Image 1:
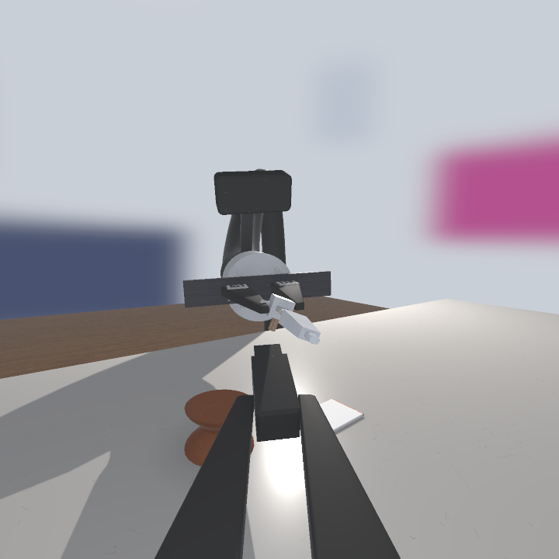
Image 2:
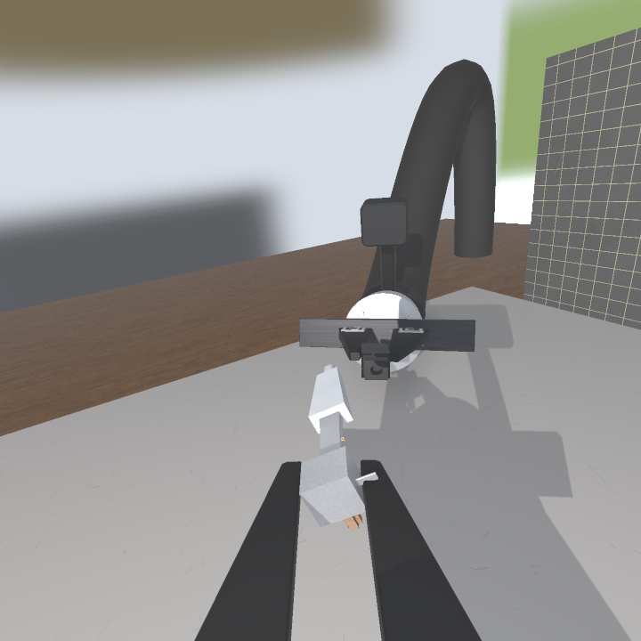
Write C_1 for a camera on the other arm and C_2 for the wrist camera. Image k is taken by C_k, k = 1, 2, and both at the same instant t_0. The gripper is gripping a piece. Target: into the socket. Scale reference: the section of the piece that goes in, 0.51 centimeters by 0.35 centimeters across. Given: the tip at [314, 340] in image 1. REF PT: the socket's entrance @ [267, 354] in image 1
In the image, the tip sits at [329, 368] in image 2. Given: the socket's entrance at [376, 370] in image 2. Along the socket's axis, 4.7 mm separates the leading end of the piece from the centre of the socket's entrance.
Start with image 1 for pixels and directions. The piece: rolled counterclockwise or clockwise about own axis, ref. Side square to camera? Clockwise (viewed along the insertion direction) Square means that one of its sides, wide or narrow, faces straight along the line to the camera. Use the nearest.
Clockwise
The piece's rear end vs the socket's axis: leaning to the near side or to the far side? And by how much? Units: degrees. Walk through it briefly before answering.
Tip at [314, 340]
50 mm back along its center line: [287, 314]
If it were straight, that would be at [294, 293]
The difference has a component of 16.7 px to the far side
At about 1.5 px/mm, that's 16.7 / 1.5 = 11.1 mm
Its rear end leans asin(11.1 / 50) = 13° that way, so its tip points to the near side
Answer: 13 deg to the far side
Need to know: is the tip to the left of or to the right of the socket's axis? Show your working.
Tip at [314, 340], socket at [267, 354]
Gap along the axis ≈ 4.7 mm
Pushed straight in, it lands at [317, 346]
Its miss has a component of 50.2 px right
Scale that way ≈ 2.35 px/mm
Offset = 50.2 / 2.35 = 21.4 mm
Answer: Right
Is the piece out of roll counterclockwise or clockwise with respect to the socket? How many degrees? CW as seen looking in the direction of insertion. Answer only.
24 deg counterclockwise
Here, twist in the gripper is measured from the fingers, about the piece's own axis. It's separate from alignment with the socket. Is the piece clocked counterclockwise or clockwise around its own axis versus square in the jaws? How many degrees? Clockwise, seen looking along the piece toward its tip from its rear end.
24 deg counterclockwise
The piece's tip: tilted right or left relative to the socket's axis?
Right
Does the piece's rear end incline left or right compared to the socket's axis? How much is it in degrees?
9 deg left
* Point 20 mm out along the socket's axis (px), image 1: [263, 329]
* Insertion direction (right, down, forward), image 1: [0.13, 0.38, -0.92]
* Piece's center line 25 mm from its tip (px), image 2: [330, 398]
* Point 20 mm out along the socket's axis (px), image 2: [378, 382]
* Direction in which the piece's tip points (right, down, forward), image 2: [0.01, -0.36, 0.93]
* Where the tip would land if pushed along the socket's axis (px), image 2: [330, 365]
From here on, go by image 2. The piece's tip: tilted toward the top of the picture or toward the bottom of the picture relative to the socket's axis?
Up
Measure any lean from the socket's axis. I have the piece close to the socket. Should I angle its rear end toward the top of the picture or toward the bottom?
Top
